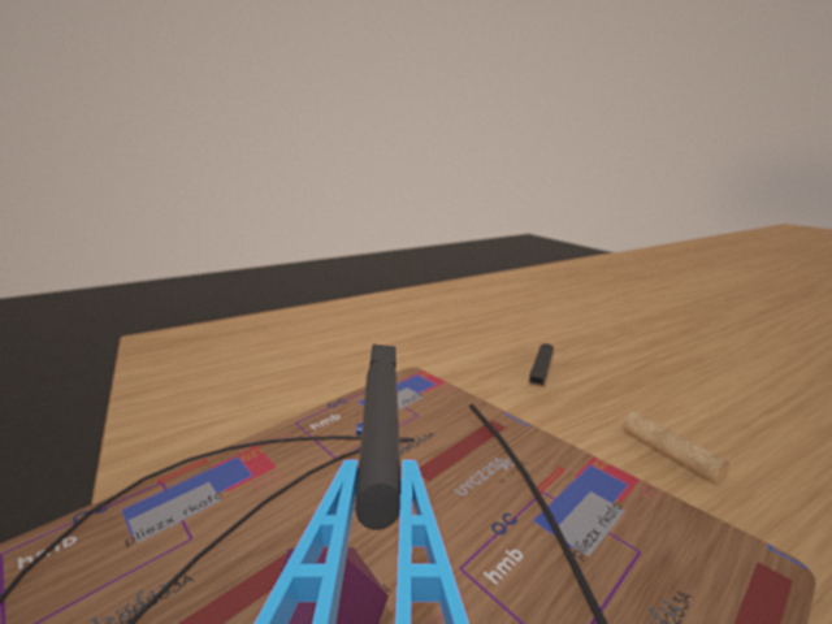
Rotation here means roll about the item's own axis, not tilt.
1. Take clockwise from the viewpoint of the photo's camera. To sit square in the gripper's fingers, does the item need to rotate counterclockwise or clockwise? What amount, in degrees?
9° counterclockwise

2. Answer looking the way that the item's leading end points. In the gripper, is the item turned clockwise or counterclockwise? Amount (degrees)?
9° clockwise

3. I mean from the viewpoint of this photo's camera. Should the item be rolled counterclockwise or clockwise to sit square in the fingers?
counterclockwise

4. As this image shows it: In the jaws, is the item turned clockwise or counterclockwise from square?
clockwise
